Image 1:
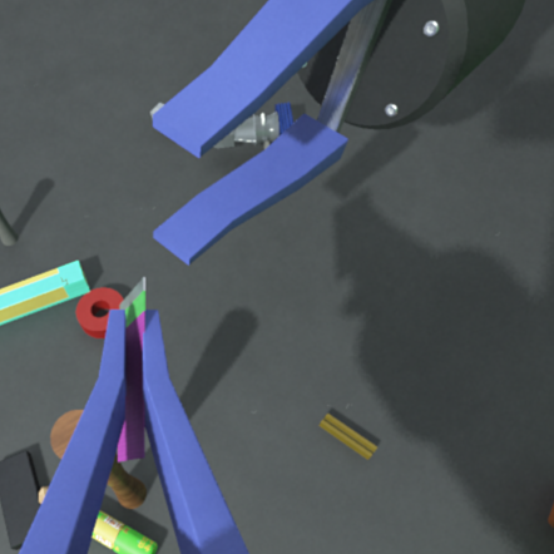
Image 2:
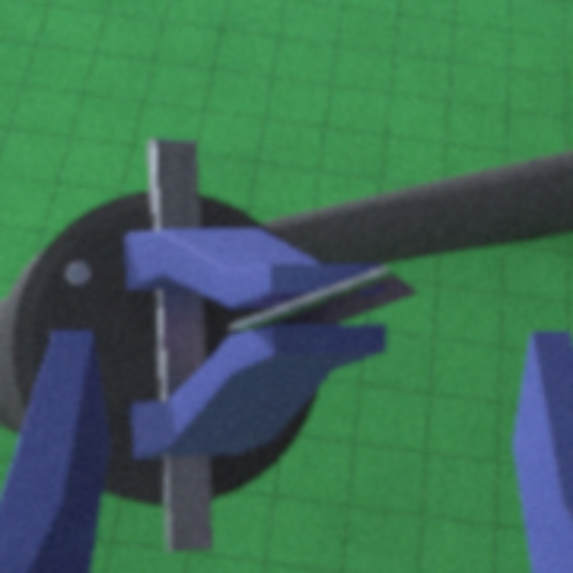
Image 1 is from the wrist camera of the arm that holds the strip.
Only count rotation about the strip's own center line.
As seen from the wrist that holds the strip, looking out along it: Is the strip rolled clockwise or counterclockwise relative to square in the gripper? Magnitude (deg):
17.6° clockwise
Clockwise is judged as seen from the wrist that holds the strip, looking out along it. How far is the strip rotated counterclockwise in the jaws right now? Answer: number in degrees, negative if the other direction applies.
-17.6
